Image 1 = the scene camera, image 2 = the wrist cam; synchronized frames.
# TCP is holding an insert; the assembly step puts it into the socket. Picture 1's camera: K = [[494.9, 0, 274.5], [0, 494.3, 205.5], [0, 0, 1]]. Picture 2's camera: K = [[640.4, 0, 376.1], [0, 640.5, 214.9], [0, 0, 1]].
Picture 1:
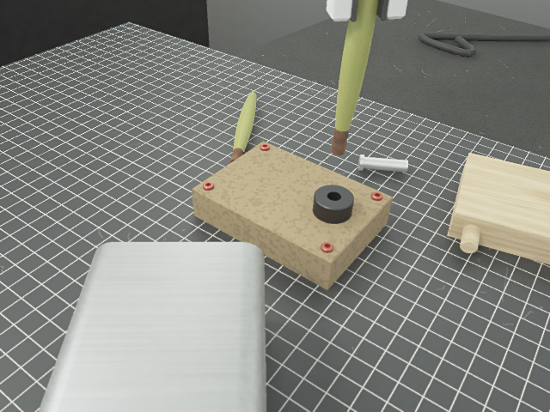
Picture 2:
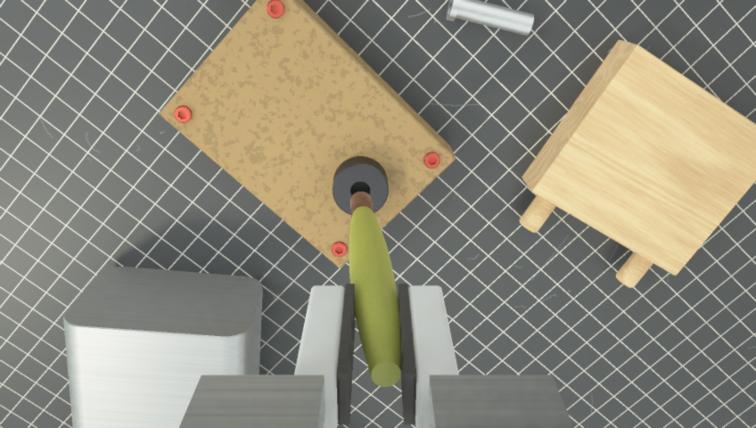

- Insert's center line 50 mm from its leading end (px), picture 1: [360, 30]
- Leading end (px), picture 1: [337, 151]
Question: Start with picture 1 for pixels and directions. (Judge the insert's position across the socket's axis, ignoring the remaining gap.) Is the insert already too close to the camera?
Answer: No
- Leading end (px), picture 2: [361, 201]
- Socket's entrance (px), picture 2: [360, 190]
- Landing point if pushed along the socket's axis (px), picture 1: [332, 190]
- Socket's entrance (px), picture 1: [334, 196]
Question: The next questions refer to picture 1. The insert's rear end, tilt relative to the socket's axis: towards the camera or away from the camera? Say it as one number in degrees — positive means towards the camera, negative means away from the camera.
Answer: -1
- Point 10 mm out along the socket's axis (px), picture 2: [360, 202]
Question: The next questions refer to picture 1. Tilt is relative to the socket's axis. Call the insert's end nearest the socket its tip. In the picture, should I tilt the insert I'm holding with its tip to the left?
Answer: No
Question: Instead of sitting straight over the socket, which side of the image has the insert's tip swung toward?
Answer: Left
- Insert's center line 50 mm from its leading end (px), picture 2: [373, 286]
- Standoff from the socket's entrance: 20.1 mm
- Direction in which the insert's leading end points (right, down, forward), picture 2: [-0.07, -0.36, 0.93]
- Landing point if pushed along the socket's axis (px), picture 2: [361, 178]
